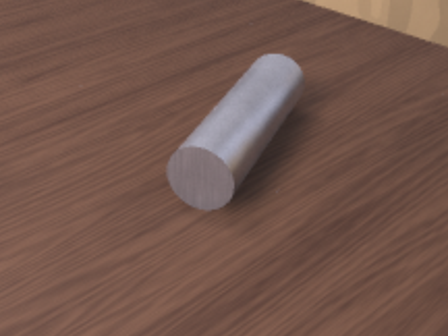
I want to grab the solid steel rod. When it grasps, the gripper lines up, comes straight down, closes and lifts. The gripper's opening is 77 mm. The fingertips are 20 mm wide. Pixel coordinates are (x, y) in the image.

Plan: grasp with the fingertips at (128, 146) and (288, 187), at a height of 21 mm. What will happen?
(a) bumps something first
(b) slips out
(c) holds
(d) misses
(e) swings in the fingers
b
